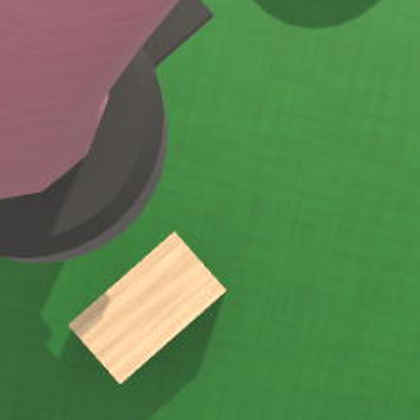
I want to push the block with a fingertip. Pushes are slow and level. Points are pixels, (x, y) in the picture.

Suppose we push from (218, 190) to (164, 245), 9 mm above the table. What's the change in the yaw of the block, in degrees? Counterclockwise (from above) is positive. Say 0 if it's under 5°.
6
